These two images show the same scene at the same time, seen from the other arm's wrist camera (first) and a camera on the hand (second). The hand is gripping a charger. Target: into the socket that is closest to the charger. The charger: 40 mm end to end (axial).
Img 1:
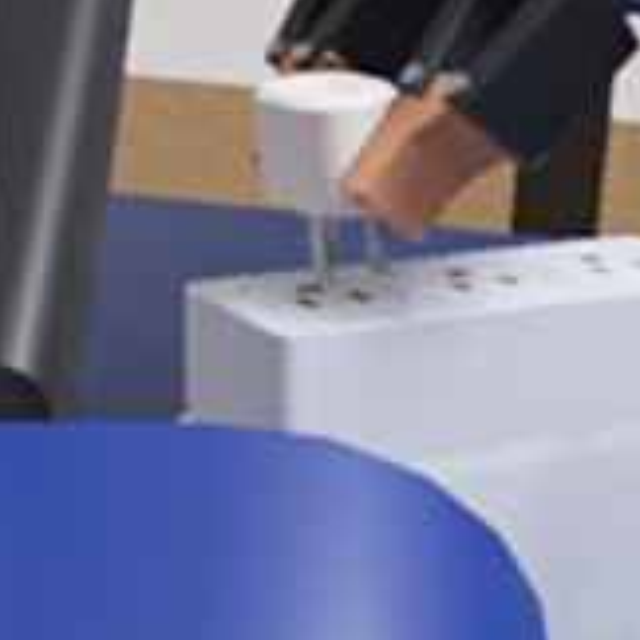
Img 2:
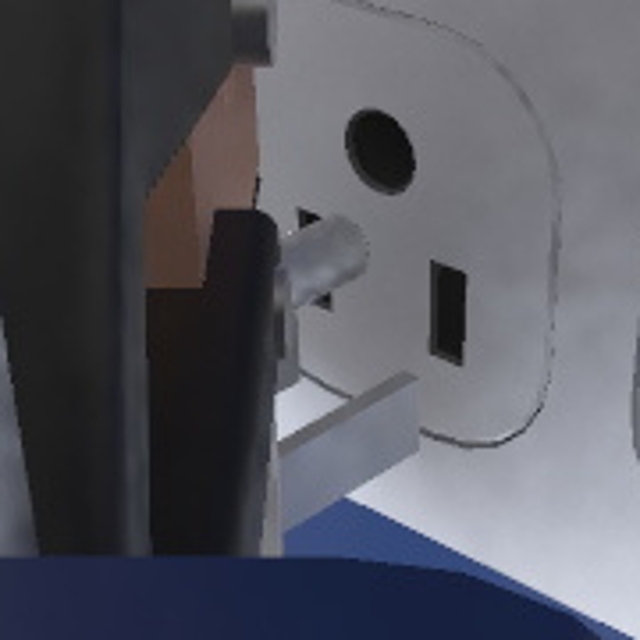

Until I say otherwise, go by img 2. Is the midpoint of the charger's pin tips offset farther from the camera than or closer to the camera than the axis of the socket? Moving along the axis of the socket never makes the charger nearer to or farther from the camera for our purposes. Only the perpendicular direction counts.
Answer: farther

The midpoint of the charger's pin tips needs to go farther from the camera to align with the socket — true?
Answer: no

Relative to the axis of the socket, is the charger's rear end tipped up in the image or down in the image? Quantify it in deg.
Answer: up, 3.3°

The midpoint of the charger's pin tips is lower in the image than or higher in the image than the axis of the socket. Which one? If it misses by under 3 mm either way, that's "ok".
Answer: lower

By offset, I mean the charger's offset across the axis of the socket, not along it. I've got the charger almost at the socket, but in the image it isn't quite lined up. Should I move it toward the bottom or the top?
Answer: top

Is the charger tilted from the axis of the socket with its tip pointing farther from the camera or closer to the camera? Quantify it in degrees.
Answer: closer, 5.7°
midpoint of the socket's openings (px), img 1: x=322, y=294
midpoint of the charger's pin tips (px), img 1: x=339, y=274
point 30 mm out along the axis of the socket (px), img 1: x=323, y=154
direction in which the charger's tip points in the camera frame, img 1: [0.08, 0.96, 0.28]
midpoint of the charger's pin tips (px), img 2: x=352, y=314
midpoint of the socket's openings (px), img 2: x=379, y=225
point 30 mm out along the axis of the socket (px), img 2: x=71, y=404
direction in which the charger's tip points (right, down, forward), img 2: [0.70, -0.41, 0.59]
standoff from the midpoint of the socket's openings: 5 mm
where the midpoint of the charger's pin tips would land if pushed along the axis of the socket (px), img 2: x=397, y=286
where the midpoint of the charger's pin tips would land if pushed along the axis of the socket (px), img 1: x=339, y=298
